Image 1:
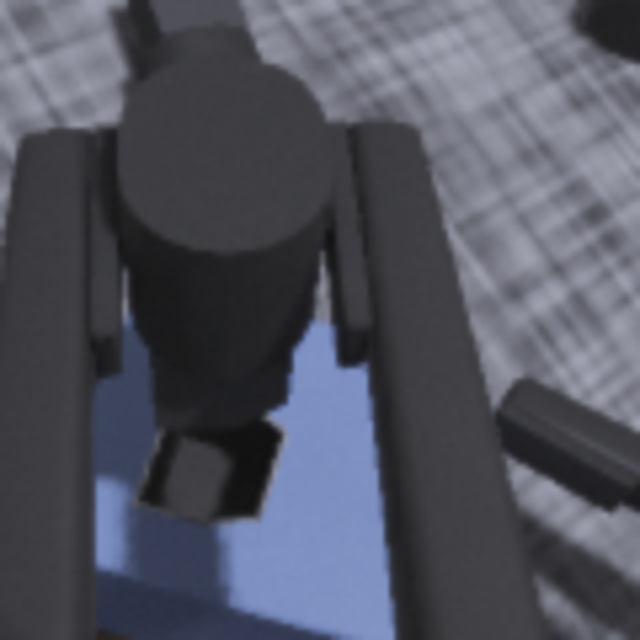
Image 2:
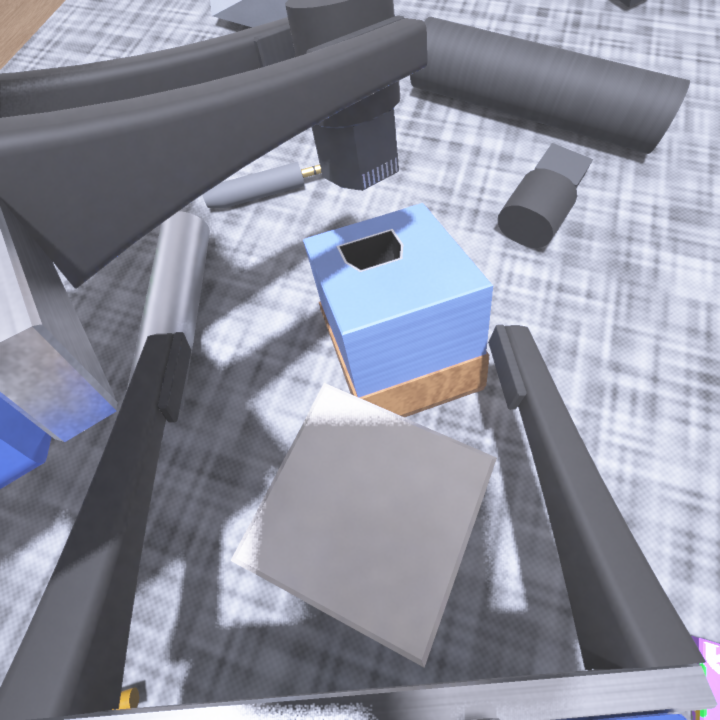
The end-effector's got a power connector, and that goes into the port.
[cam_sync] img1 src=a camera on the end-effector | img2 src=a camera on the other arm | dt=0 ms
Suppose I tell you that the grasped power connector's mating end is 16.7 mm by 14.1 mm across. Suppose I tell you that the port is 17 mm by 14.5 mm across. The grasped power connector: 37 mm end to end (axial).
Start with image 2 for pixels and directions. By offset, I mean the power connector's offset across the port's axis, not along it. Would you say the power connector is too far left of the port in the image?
No
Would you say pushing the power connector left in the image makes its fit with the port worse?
No
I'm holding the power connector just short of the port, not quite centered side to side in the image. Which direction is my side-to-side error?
Rightward.
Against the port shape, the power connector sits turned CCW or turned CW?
CCW
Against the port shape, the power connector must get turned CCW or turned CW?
CW
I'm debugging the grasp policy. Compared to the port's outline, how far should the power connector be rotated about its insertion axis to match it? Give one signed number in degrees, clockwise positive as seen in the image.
20°
